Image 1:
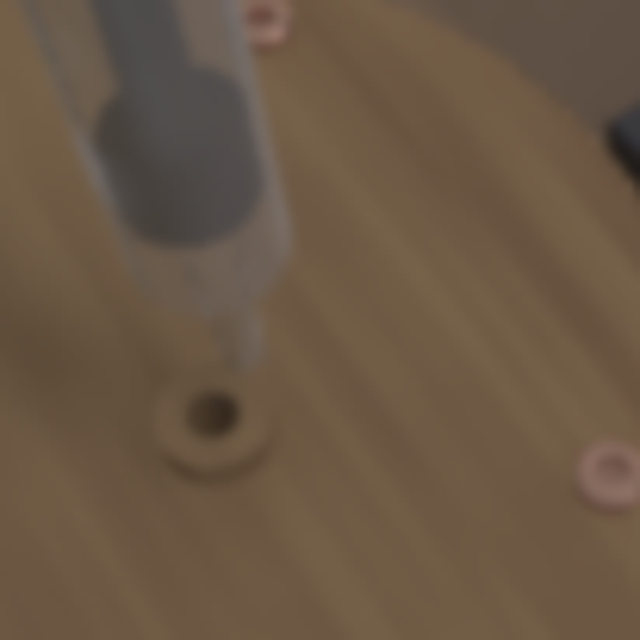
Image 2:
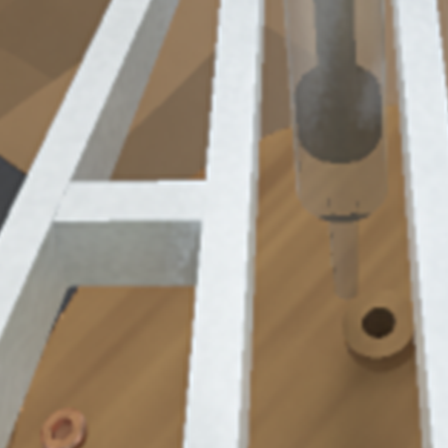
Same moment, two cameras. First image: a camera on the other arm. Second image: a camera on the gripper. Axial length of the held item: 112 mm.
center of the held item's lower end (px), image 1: [244, 353]
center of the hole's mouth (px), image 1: [212, 414]
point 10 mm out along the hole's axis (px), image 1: [194, 348]
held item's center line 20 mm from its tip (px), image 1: [206, 238]
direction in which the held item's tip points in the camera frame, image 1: [-0.03, 0.20, 0.98]
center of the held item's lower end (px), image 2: [346, 288]
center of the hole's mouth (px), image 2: [378, 322]
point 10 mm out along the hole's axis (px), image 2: [366, 274]
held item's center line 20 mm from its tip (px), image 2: [341, 180]
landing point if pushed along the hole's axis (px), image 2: [352, 310]
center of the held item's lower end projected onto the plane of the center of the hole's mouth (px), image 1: [251, 383]
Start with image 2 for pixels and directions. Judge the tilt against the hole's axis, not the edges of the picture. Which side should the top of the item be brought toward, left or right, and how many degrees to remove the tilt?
Left, 8°
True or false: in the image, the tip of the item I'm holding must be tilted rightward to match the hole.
True
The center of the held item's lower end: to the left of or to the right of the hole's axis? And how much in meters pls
left, 0.0029 m
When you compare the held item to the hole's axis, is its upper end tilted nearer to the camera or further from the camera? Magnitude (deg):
0°
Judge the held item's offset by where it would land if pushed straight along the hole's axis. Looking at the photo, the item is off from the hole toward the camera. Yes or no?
No
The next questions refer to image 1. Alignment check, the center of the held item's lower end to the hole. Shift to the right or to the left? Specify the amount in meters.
left, 0.0035 m
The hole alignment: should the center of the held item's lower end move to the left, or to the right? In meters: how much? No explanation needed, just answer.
left, 0.0035 m
